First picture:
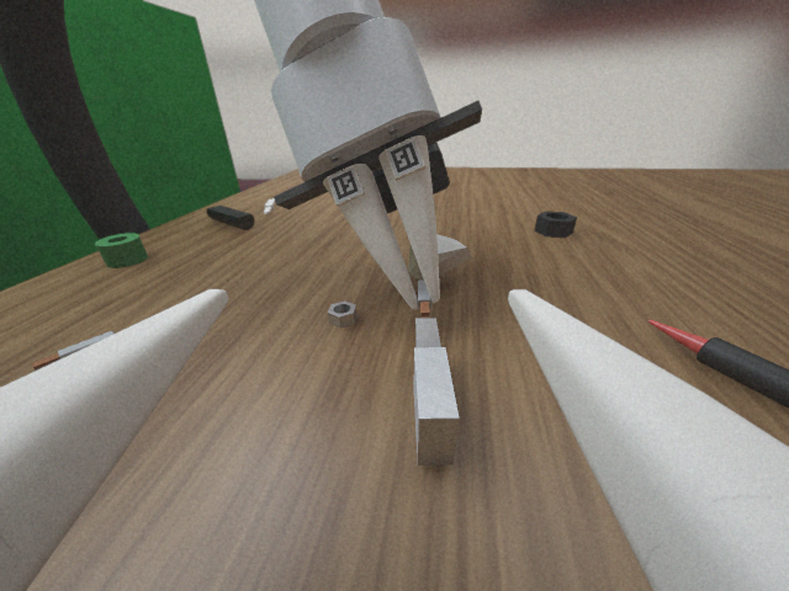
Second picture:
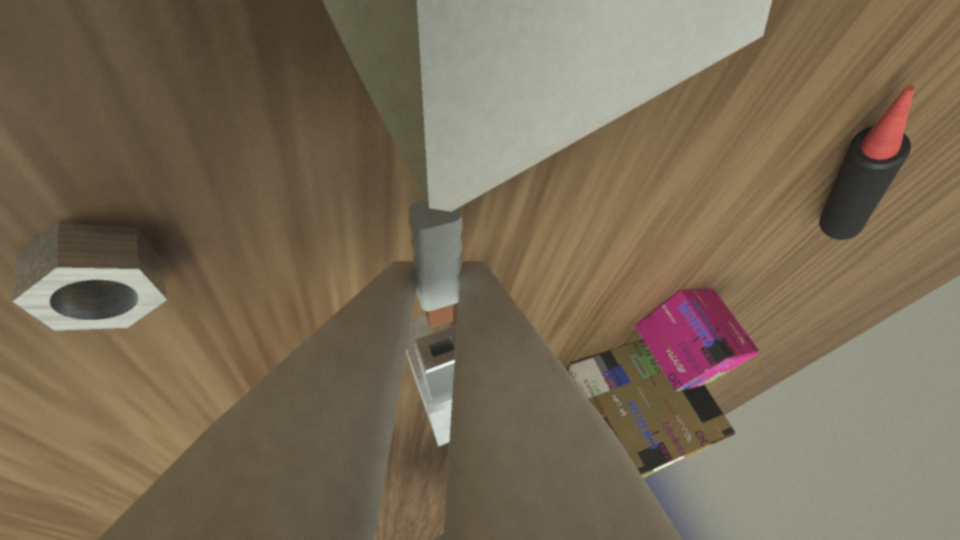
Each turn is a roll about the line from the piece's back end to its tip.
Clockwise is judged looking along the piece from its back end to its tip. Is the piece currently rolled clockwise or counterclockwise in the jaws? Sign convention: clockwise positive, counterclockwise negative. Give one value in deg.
-20
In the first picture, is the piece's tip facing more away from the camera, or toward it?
Toward
